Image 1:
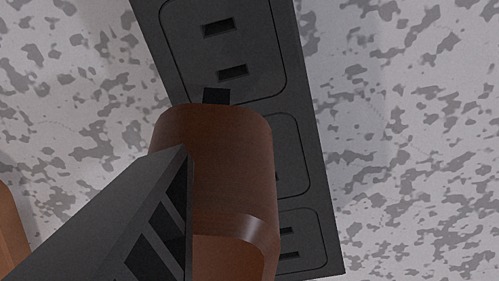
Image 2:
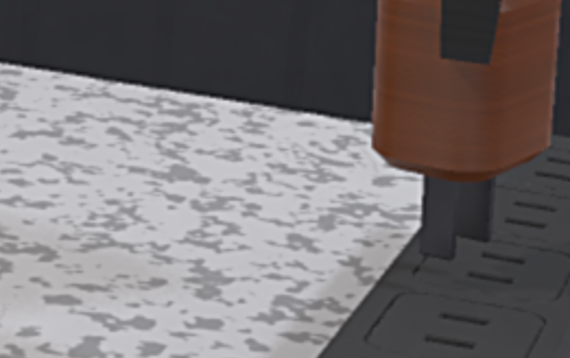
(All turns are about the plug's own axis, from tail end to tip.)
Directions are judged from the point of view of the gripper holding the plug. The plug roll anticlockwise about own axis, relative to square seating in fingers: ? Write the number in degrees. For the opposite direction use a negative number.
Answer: -25
